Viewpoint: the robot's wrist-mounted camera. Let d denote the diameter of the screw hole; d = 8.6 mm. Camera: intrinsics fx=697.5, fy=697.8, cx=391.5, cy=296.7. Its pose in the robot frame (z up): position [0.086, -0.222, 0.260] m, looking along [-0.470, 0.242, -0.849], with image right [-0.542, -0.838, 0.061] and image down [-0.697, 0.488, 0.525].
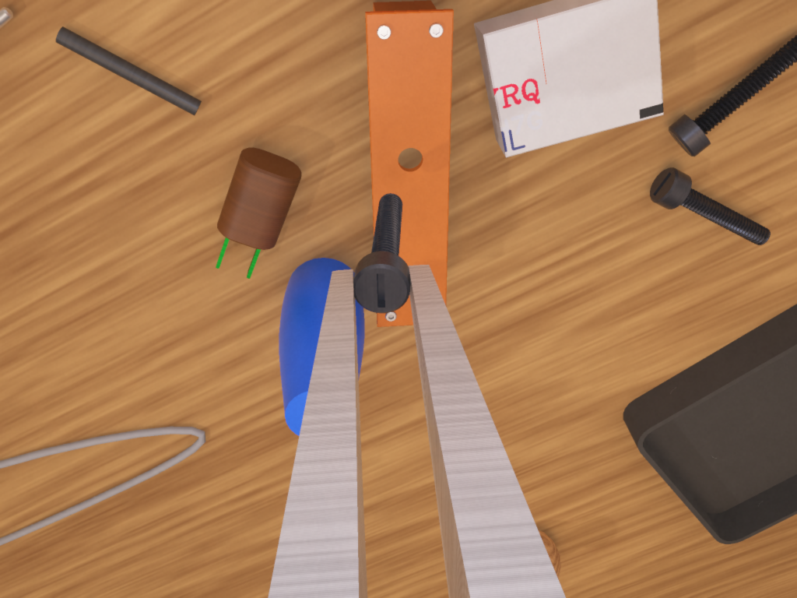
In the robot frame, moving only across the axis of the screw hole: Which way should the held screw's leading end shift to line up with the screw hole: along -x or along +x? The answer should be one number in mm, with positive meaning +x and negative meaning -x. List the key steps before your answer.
Move right ≈ 9.1 mm, along [-0.38, -0.92, 0.00]
Move to the far side ≈ -6.9 mm, along [-0.92, 0.38, 0.00]
x: 9.1 × -0.38 + -6.9 × -0.92 = 2.9 mm
=> 2.9
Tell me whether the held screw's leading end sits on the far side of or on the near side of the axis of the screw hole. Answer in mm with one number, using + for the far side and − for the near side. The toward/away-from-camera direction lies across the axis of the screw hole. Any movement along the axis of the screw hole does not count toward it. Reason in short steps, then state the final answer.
Tip at (390, 203), screw hole at (410, 159)
Gap along the axis ≈ 17.1 mm
Pushed straight in, it lands at (387, 183)
Its miss has a component of 18.8 px to the far side
Scale that way ≈ 2.73 px/mm
Offset = 18.8 / 2.73 = 6.9 mm
=> 6.9
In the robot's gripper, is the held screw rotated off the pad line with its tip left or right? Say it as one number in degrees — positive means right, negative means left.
6
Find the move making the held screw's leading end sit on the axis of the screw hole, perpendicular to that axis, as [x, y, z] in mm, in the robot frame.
[2.9, -11.1, 0.0]
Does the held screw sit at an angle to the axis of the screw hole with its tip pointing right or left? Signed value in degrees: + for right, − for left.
6
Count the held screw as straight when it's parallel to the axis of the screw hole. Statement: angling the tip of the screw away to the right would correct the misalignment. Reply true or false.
false
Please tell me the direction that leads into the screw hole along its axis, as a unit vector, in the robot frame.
[0.00, 0.00, -1.00]
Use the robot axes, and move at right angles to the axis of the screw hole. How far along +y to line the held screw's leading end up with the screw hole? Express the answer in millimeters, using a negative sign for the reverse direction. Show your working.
Move right ≈ 9.1 mm, along [-0.38, -0.92, 0.00]
Move to the far side ≈ -6.9 mm, along [-0.92, 0.38, 0.00]
y: 9.1 × -0.92 + -6.9 × 0.38 = -11.0 mm
=> -11.0
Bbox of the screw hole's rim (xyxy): [398, 147, 422, 171]
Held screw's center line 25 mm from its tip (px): (386, 238)
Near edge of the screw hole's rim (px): (408, 148)
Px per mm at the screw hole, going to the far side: 2.8
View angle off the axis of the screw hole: 21°
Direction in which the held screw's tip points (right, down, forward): [0.05, -0.53, 0.85]
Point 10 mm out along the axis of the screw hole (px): (413, 170)
